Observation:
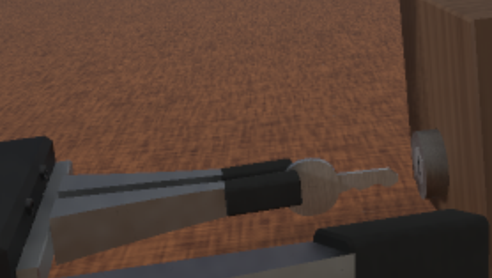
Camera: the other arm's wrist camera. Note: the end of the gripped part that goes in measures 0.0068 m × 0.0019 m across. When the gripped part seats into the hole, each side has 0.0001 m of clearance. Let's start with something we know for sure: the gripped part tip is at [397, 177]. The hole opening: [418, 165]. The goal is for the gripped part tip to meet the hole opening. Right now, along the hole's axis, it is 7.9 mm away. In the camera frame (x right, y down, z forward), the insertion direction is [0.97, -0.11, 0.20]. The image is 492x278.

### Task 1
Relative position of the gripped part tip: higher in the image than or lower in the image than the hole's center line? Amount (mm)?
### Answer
3.0 mm lower
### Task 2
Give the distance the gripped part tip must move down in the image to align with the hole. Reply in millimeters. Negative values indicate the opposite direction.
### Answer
-3.0
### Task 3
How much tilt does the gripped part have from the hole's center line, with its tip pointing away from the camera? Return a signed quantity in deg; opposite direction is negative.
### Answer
-4
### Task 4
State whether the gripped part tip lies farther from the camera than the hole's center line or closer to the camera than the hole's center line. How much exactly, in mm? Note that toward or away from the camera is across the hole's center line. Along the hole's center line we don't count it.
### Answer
Unclear from this view: somewhere between 6.0 mm closer and 8.0 mm farther. A closer look or another angle would help.
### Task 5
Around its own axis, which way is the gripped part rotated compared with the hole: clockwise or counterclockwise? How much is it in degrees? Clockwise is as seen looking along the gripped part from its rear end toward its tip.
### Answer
Hard to tell from this view: somewhere between 27° clockwise and 14° counterclockwise. A closer look or another angle would help.
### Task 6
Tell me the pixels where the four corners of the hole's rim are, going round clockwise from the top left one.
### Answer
[417, 154], [418, 156], [420, 176], [418, 174]
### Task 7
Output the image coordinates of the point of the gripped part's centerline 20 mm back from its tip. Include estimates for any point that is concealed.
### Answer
[338, 183]
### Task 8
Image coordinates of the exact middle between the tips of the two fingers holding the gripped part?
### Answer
[296, 180]
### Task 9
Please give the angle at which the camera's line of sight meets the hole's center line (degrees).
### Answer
79
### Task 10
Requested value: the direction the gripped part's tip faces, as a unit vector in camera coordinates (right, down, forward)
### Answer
[0.99, -0.09, 0.13]
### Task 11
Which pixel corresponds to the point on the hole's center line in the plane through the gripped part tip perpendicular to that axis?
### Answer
[396, 168]
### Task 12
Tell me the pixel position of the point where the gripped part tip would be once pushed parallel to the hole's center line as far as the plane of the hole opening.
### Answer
[420, 174]
